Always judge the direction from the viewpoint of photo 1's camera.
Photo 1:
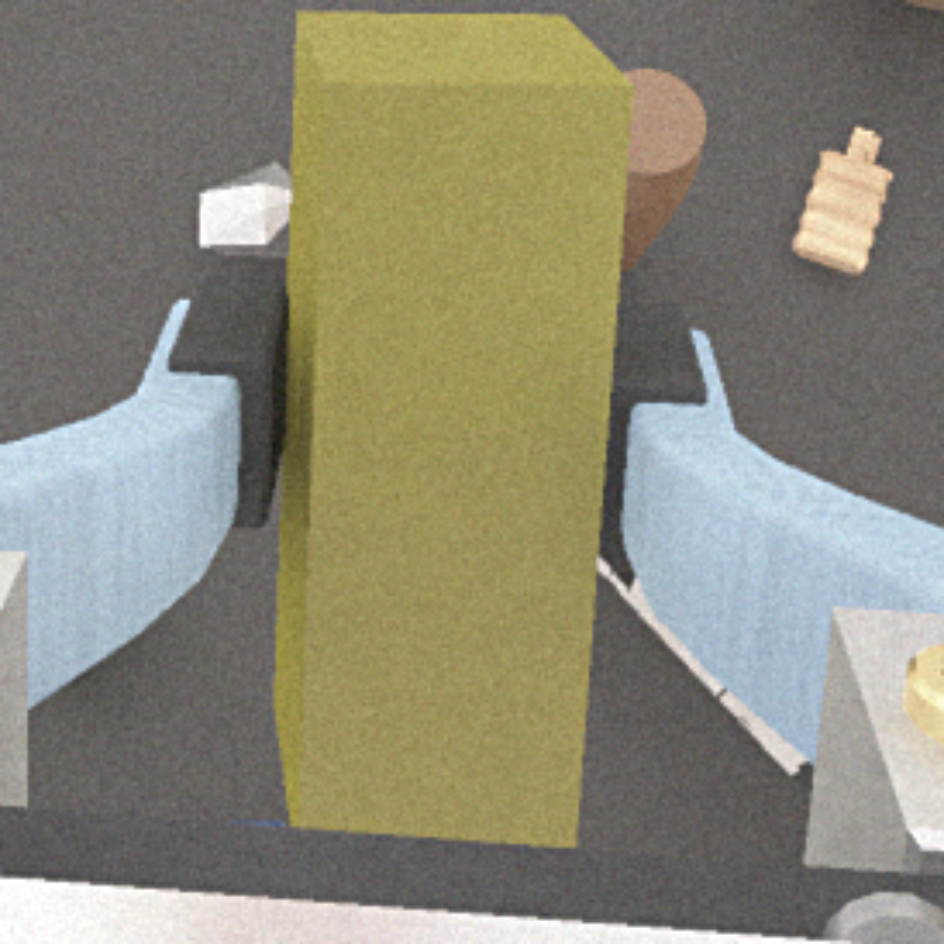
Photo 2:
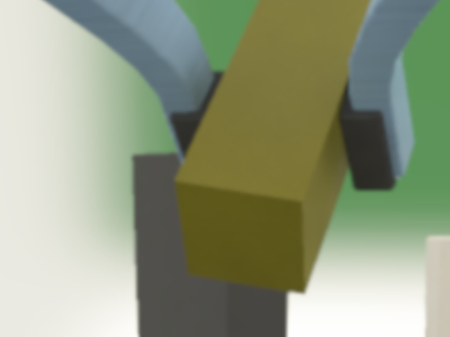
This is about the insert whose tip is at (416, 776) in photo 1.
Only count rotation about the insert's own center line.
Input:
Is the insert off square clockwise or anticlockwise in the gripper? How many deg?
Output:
Anticlockwise, 11°
